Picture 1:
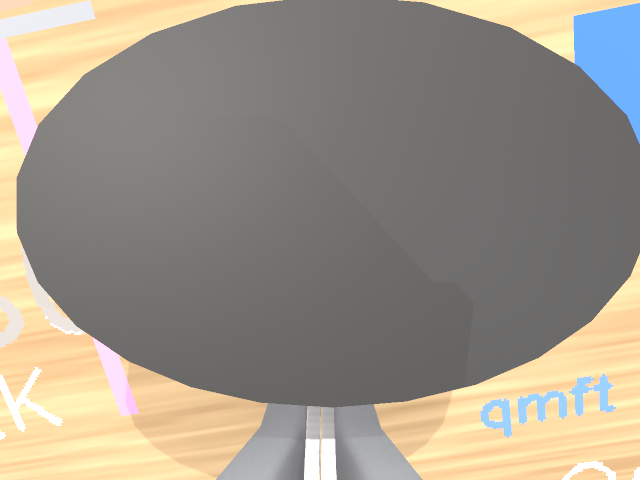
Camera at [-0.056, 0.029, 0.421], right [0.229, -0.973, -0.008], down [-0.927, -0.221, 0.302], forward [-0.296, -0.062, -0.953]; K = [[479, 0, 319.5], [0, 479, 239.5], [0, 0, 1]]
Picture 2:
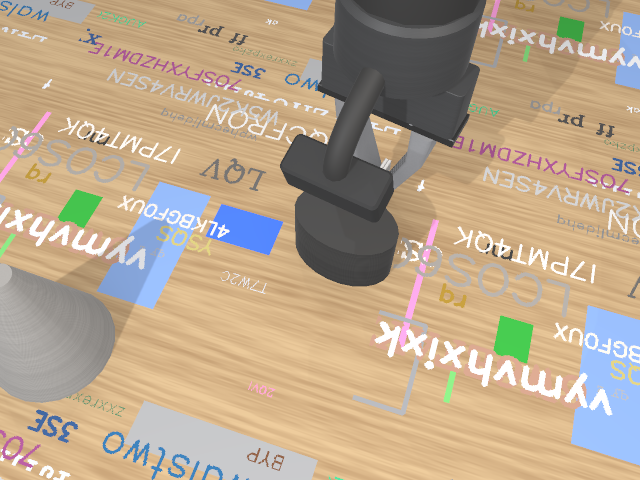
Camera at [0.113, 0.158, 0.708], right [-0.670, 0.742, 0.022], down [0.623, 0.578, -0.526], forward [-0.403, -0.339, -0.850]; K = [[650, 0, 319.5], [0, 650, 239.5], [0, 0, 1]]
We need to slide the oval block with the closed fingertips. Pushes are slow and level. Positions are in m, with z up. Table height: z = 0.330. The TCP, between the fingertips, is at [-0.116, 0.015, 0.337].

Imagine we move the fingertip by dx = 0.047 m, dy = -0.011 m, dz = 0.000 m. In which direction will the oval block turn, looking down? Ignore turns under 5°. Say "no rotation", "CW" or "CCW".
CCW

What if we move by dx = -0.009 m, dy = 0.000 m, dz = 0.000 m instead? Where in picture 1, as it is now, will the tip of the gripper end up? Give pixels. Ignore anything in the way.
[310, 440]

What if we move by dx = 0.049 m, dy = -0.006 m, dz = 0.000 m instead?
[415, 183]
